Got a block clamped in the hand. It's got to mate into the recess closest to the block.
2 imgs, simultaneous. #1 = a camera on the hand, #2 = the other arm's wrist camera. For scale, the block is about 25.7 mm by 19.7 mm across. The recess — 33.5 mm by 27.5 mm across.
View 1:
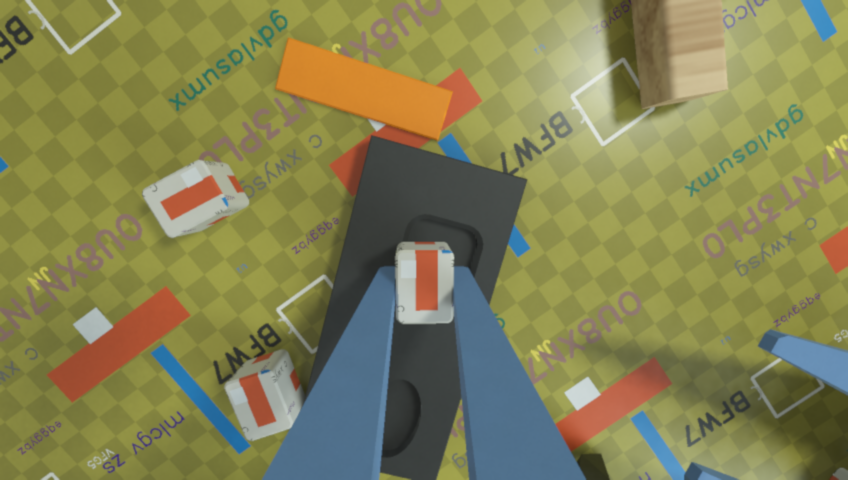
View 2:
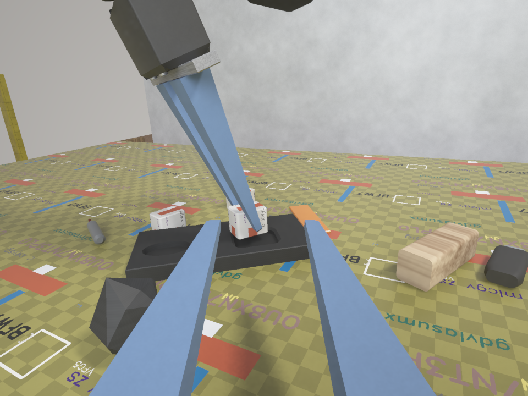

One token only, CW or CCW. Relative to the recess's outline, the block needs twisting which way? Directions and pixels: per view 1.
CW

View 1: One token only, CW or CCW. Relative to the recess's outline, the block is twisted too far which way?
CCW

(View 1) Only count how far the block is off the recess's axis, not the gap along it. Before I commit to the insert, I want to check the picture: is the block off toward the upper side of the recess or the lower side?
It's off toward the lower side in the picture.

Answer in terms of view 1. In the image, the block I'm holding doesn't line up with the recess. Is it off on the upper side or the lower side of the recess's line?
lower

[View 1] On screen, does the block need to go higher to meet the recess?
Yes

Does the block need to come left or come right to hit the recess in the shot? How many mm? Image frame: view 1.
Right, 5.6 mm

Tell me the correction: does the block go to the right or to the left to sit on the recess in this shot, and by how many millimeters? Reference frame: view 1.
To the right, 5.6 millimeters
